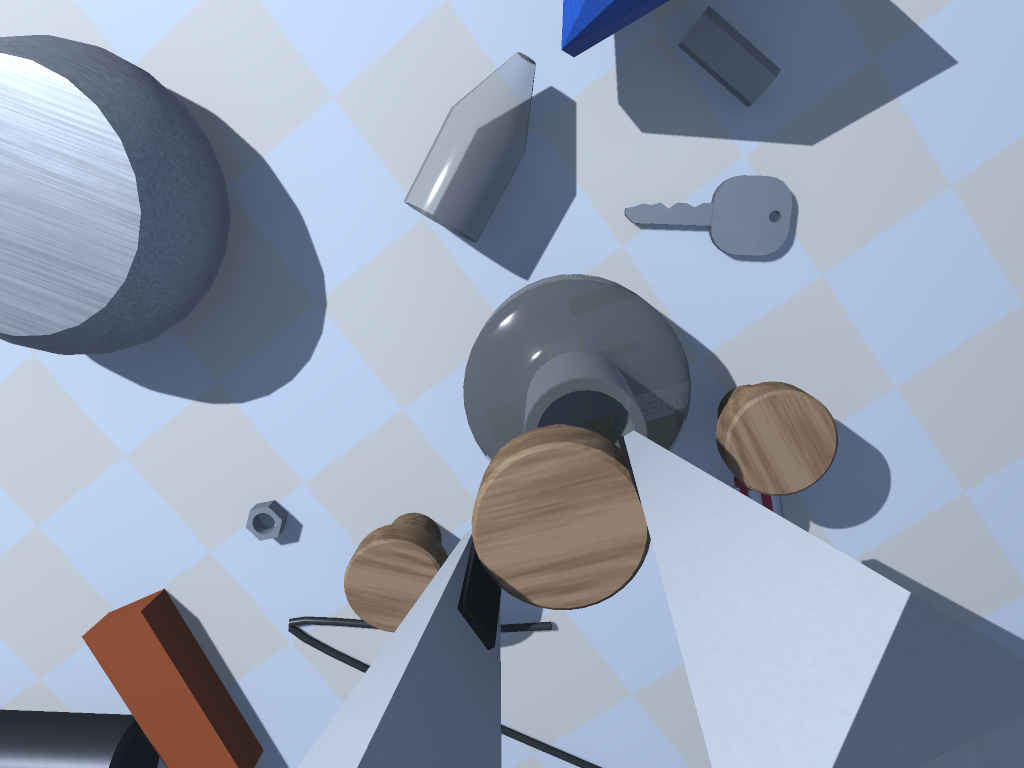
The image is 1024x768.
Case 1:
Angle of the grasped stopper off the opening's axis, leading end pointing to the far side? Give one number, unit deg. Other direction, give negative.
0.9
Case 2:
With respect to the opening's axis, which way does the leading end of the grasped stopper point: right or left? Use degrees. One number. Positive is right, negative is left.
0.9
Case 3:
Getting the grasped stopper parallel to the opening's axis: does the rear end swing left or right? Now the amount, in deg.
0.9° right
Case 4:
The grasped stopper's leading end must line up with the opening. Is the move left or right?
Right
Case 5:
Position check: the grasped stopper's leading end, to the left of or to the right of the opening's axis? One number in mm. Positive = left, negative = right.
7
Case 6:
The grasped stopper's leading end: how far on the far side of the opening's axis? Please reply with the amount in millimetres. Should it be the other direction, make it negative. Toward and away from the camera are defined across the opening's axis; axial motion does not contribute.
3
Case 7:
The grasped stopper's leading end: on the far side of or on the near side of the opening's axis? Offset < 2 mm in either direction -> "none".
Far side
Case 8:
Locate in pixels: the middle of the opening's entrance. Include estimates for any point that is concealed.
[585, 438]
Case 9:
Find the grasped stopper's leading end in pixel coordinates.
[559, 465]
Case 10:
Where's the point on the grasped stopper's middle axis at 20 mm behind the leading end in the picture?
[560, 495]
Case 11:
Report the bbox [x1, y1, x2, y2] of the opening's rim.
[536, 390, 635, 485]
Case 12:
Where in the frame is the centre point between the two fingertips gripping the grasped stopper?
[560, 497]
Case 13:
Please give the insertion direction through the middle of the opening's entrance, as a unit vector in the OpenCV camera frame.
[0.04, -0.22, 0.97]
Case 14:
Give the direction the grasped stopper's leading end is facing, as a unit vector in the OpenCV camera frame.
[0.06, -0.21, 0.98]
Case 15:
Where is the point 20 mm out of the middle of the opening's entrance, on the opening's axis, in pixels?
[590, 464]
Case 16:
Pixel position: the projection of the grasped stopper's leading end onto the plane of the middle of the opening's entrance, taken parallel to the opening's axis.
[558, 454]
